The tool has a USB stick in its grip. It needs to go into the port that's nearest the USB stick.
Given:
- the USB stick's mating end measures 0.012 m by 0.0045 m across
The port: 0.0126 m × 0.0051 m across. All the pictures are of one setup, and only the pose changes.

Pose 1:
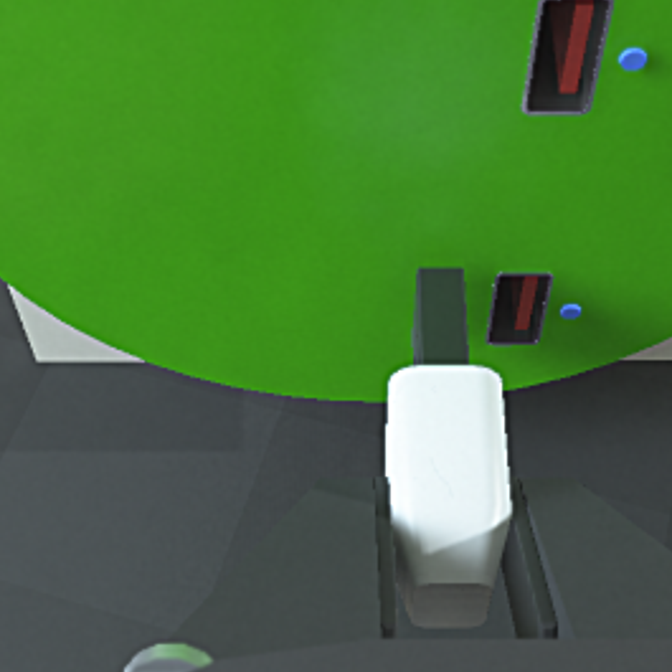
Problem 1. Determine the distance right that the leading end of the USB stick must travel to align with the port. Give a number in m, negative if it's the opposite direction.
0.0081
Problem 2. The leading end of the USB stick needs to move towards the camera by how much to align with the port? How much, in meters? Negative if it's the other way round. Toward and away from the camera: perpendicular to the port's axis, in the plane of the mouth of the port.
-0.0051
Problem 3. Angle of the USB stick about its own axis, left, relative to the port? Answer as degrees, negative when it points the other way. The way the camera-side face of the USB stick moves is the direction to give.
0
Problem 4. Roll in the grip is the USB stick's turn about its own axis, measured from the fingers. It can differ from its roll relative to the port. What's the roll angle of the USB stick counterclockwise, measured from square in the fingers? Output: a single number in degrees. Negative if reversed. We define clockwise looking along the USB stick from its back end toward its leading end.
0
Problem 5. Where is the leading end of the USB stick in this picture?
(437, 300)
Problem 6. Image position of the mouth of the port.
(518, 310)
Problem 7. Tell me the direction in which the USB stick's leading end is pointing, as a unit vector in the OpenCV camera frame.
[0.00, -0.83, 0.56]

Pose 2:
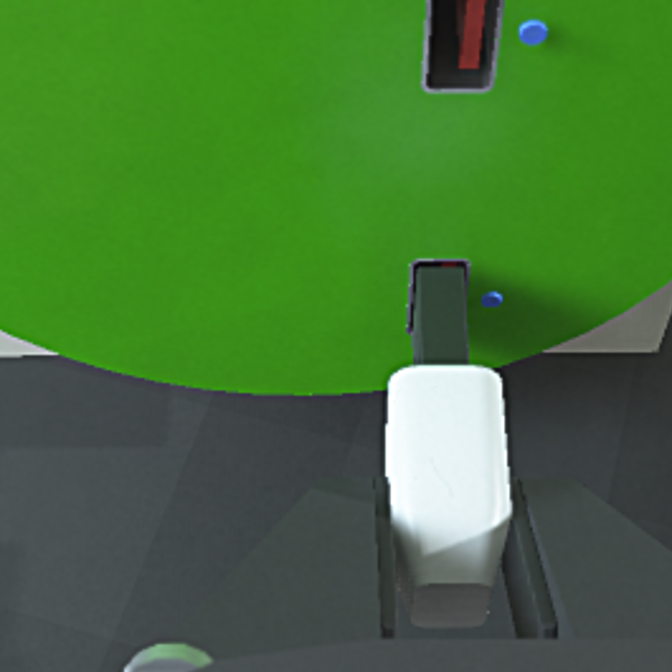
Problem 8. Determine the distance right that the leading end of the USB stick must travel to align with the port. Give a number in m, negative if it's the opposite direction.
0.0000
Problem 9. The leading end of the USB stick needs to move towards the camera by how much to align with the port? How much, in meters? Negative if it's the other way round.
0.0001
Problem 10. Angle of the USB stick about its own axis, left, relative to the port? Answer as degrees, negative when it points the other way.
0
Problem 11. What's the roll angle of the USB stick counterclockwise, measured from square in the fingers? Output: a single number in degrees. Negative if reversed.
0
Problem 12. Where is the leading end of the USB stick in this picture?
(437, 300)
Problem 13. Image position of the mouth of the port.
(437, 298)
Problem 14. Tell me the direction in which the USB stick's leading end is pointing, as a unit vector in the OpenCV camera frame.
[0.00, -0.83, 0.56]

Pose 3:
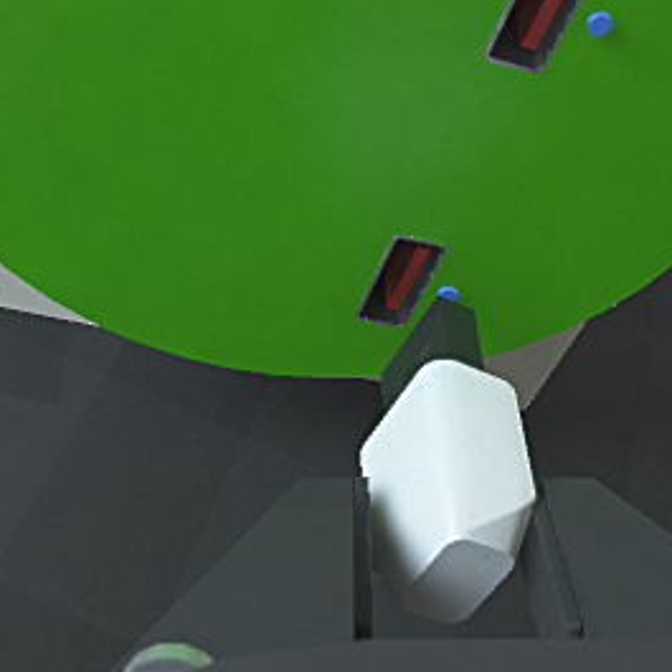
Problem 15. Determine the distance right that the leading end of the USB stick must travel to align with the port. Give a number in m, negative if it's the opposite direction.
-0.0024
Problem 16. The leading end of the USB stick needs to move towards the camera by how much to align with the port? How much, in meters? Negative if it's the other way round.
0.0032
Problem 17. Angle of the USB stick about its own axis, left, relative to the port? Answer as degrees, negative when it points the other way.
-10
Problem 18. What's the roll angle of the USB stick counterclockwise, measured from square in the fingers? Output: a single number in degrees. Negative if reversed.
-28
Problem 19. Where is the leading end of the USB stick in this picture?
(426, 342)
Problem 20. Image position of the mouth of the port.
(400, 283)
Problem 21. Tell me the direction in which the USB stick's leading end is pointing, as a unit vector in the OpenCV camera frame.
[-0.03, -0.62, 0.78]

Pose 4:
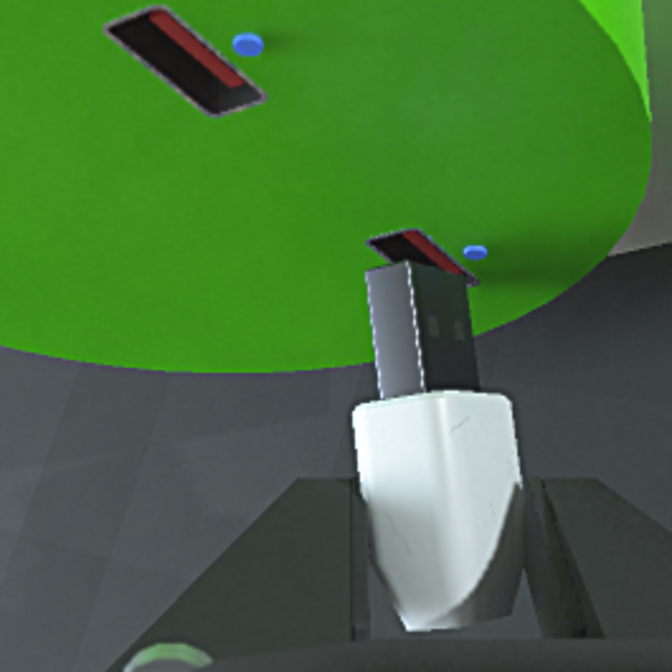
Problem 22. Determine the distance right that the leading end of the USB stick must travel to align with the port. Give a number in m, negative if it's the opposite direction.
0.0007
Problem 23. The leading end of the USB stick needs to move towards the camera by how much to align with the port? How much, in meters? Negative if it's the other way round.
-0.0018
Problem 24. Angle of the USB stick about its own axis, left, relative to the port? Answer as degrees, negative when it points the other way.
0
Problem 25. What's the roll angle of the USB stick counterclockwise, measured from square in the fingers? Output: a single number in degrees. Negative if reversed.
30
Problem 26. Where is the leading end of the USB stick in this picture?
(416, 272)
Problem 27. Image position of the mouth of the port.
(424, 262)
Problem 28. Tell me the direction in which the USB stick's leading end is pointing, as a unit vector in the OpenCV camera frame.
[-0.11, -0.98, 0.17]
